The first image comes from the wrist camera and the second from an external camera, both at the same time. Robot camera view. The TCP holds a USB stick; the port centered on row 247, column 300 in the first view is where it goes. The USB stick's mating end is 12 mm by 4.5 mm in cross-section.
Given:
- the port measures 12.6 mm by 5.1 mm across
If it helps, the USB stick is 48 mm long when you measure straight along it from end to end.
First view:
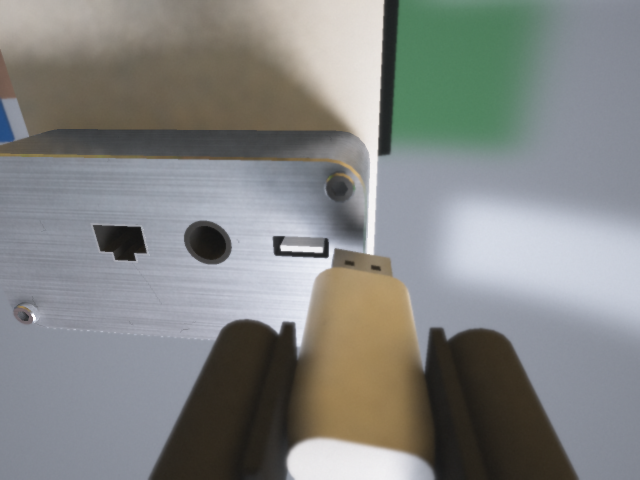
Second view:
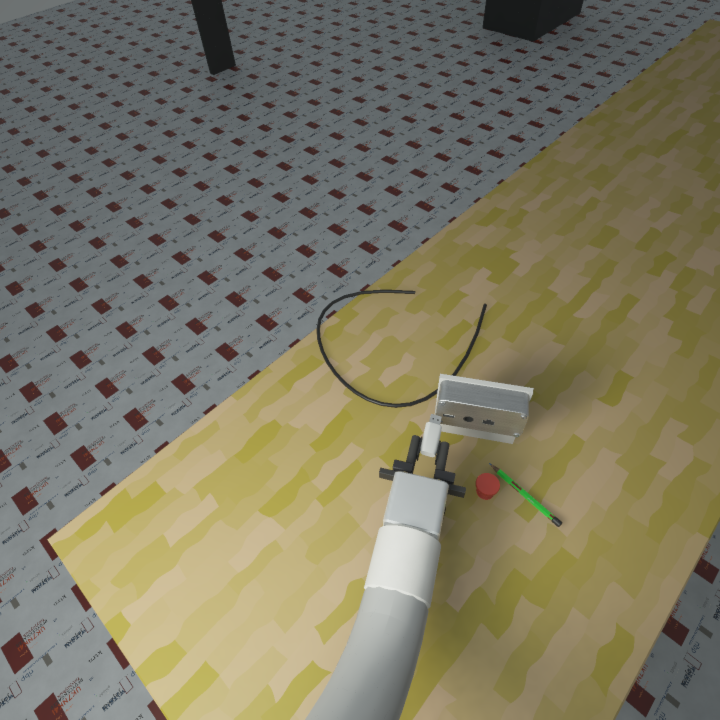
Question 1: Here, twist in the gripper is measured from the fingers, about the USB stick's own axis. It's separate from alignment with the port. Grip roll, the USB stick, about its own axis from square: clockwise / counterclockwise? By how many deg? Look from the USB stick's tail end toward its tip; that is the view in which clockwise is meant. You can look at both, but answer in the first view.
clockwise, 10°
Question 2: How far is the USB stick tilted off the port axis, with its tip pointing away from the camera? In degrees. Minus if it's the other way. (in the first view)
1
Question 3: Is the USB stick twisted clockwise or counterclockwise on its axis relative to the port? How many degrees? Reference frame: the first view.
clockwise, 10°
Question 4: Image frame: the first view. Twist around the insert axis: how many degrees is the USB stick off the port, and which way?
10°, clockwise
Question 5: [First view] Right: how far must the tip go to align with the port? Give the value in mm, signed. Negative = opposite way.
-13
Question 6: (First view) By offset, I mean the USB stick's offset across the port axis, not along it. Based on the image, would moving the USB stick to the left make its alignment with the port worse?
No
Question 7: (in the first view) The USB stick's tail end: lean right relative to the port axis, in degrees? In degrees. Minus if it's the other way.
2
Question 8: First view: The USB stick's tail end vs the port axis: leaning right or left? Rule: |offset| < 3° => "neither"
neither
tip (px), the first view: [360, 261]
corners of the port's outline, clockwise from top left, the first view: [272, 235], [328, 237], [328, 258], [273, 255]
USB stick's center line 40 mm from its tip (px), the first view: [360, 414]
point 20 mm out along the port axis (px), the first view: [281, 298]
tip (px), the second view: [436, 416]
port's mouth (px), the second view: [448, 415]
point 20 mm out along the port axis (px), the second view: [446, 431]
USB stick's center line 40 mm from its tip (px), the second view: [429, 447]
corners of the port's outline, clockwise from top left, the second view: [443, 413], [454, 415], [454, 418], [442, 416]
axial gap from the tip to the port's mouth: 4 mm
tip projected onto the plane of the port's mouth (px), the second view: [436, 413]
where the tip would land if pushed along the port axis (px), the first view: [361, 253]
